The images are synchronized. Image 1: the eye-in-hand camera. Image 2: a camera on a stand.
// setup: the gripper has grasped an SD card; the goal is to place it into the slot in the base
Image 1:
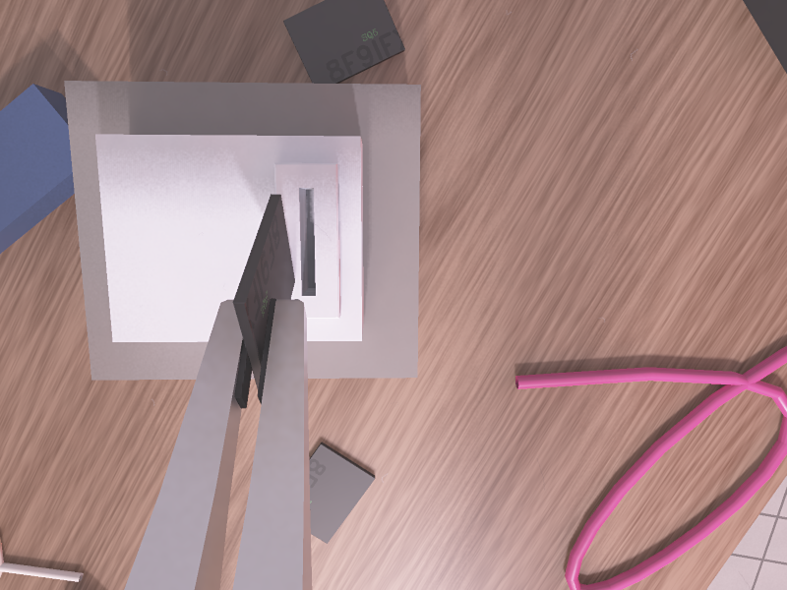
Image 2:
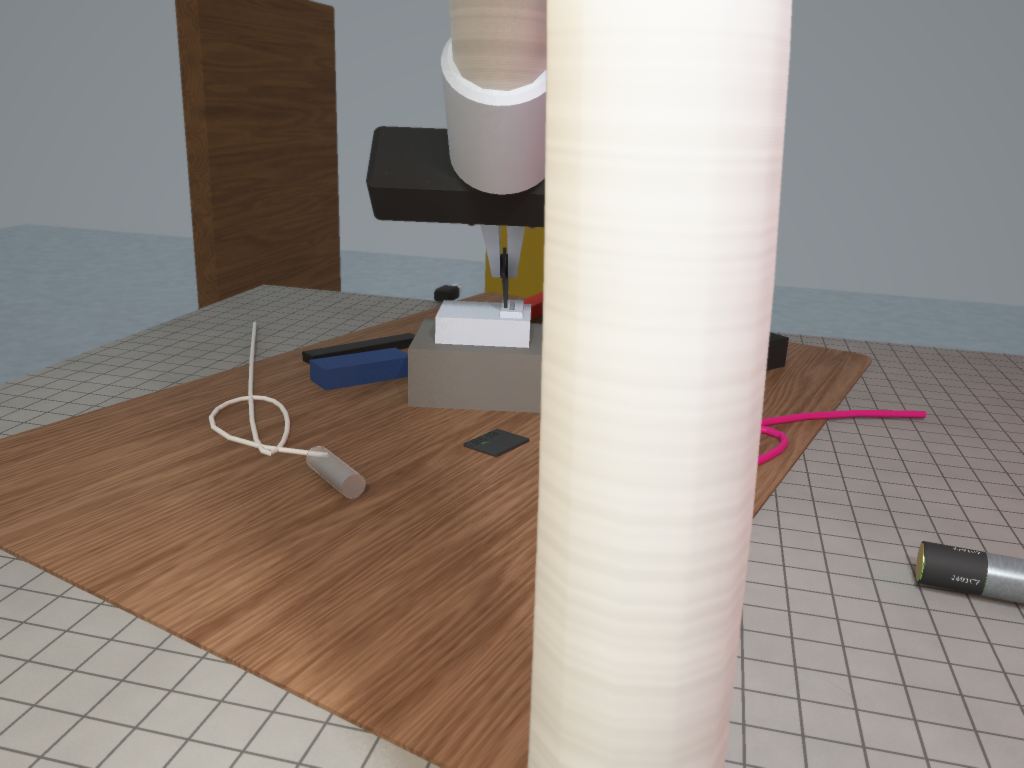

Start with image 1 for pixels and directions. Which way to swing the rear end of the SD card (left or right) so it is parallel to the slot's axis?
Right
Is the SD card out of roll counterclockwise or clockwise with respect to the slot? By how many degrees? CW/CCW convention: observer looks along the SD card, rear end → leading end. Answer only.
0 degrees
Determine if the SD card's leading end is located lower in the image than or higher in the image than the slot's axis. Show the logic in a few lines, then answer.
Leading end at (284, 239), slot at (307, 242)
Gap along the axis ≈ 6.8 mm
Pushed straight in, it lands at (288, 238)
Its miss has a component of 4.8 px toward the top of the picture
Scale that way ≈ 4.31 px/mm
Offset = 4.8 / 4.31 = 1.1 mm
So: Higher
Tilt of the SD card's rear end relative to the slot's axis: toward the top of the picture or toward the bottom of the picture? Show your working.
Leading end at (284, 239)
30 mm back along its center line: (254, 342)
If it were straight, that would be at (253, 251)
The difference has a component of 96.4 px toward the bottom of the picture
At about 5.71 px/mm, that's 96.4 / 5.71 = 16.9 mm
Its rear end leans asin(16.9 / 30) = 34° that way, so its leading end points toward the top of the picture
So: Down
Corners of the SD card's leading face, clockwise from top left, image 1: (270, 193), (281, 193), (295, 280), (286, 280)
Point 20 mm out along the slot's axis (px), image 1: (294, 249)
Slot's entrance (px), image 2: (512, 305)
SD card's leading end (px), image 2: (506, 295)
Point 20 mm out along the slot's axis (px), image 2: (513, 276)
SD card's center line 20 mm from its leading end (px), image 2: (504, 273)
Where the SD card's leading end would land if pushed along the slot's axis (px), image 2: (506, 305)
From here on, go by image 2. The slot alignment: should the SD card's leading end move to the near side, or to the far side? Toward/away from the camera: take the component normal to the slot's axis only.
Near side
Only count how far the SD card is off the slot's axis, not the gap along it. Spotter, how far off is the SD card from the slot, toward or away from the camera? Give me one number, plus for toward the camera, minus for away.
-1.2 mm
